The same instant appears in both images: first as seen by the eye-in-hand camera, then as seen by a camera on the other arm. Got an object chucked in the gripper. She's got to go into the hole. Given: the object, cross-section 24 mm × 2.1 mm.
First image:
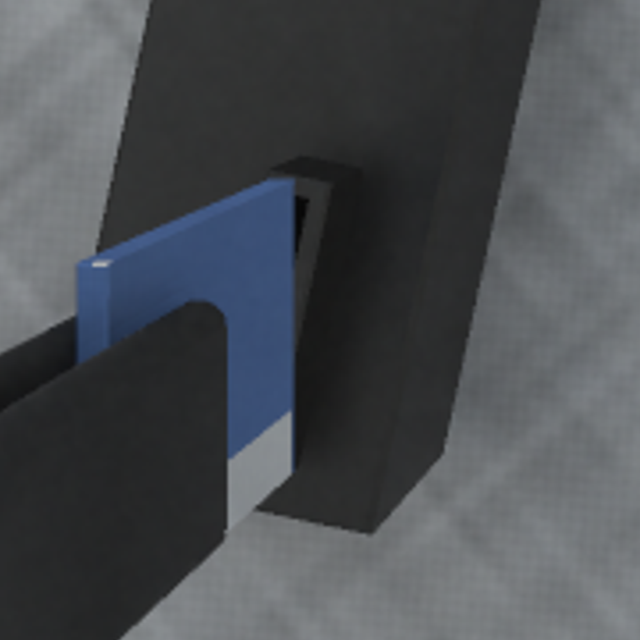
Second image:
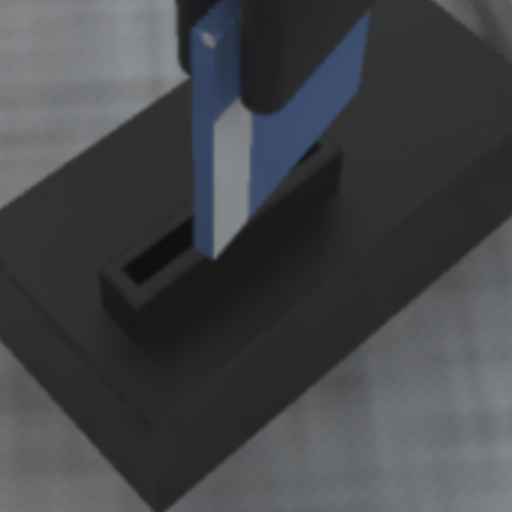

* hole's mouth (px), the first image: [264, 334]
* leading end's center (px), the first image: [281, 325]
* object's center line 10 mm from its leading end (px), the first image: [231, 358]
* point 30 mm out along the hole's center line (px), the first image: [94, 445]
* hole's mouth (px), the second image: [224, 205]
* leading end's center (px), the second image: [279, 167]
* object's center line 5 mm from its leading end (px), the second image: [282, 137]
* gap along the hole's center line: 0.0077 m
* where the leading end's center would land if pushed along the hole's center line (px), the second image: [276, 210]
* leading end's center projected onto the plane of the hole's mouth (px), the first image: [315, 303]
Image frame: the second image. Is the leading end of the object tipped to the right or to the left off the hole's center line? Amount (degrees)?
0°
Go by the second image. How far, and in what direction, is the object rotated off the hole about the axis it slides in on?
12 degrees counterclockwise
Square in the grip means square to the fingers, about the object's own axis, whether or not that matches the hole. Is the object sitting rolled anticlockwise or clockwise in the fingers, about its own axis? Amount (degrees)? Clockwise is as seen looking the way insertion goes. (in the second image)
0°
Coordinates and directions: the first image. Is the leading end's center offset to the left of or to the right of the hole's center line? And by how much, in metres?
0.0044 m right
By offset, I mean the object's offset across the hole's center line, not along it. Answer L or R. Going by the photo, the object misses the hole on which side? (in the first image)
R
